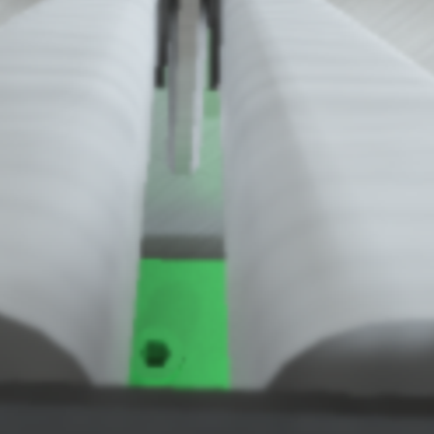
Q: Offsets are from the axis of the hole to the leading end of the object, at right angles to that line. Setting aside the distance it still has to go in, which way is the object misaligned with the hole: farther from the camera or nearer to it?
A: Farther
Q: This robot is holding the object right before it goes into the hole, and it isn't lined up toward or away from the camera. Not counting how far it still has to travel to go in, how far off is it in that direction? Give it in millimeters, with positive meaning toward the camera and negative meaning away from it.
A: -12.6 mm
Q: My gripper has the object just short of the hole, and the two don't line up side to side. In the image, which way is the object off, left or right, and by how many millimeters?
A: Right, 3.4 mm
